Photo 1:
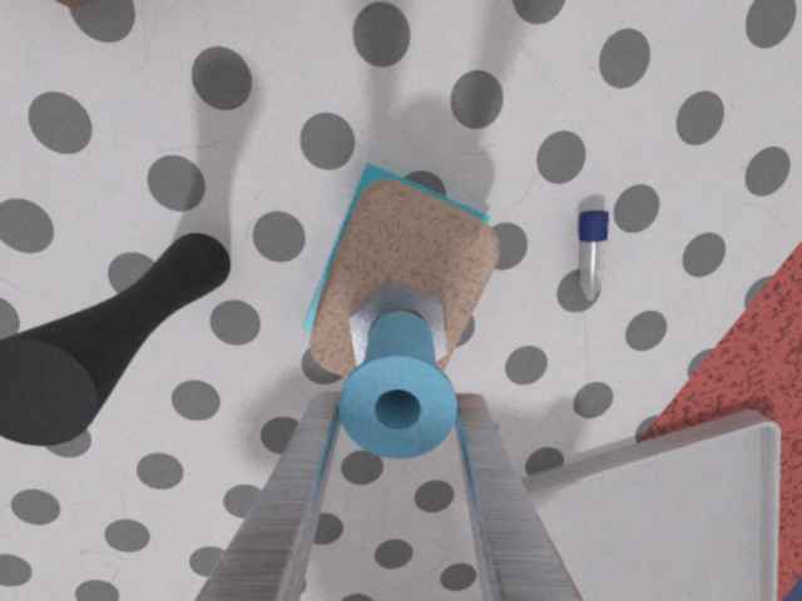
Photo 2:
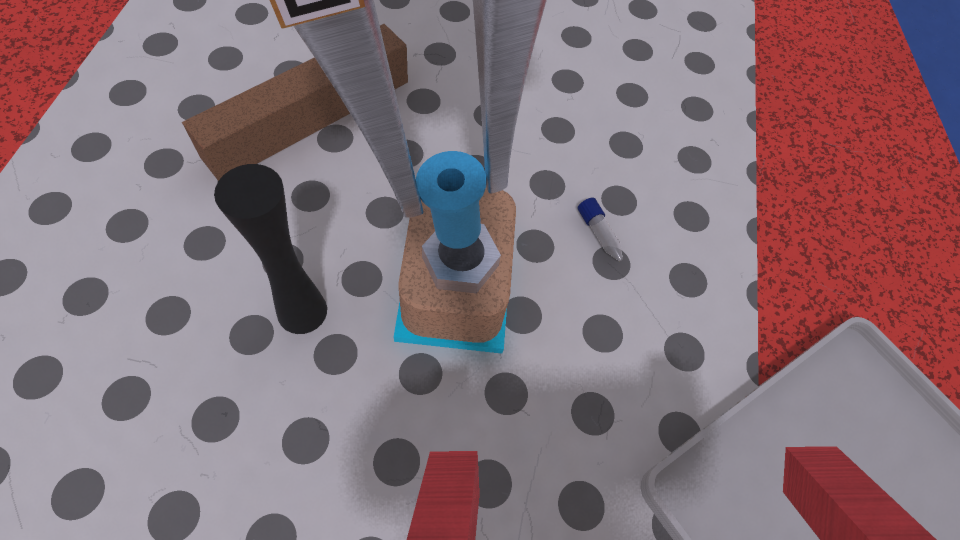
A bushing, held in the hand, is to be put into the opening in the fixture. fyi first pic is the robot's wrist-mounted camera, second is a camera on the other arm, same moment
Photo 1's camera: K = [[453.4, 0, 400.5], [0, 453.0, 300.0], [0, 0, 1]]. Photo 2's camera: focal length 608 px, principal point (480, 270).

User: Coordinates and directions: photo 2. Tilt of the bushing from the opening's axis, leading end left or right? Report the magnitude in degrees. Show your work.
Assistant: Leading end at (458, 228)
30 mm back along its center line: (451, 185)
If it were straight, that would be at (461, 183)
The difference has a component of 9.8 px left
At about 2.87 px/mm, that's 9.8 / 2.87 = 3.4 mm
Its rear end leans asin(3.4 / 30) = 7° that way, so its leading end points right
=> Right, 7°
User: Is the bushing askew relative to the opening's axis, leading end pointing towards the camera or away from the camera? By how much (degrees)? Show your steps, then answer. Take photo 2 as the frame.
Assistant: If it were straight, the bushing would be seen about 32° from end-on
It's seen about 30° from end-on
Its rear end leans 32 - 30 = 2° towards the camera, so its leading end points away from the camera
=> Away, 2°
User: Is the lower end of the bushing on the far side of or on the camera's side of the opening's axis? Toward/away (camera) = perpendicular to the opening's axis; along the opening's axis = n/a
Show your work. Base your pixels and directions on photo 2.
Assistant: Photo 2: leading end at (458, 228), opening at (461, 250)
Photo 1: leading end at (400, 341), opening at (399, 336)
Let g be the gap along the axis, d the offset away from photo 2's camera, and s the offset to the right in photo 2
s ≈ -2.1 mm
In photo 2 it looks 8.6 mm out along the axis: 0.5 g + 0.87 d + 0.01 s = 8.6
In photo 1 it looks 1.4 mm out along the axis: 0.41 g - 0.74 d + 0.53 s = 1.4
Solving: g = 11.8 mm, d = 3.1 mm
=> Far side
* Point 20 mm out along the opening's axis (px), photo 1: (407, 367)
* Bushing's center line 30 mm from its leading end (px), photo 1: (398, 400)
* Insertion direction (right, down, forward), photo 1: [-0.11, -0.32, 0.94]
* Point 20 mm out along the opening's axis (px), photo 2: (464, 224)
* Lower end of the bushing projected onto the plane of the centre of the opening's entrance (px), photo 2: (456, 243)
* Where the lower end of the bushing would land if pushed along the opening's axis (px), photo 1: (396, 325)
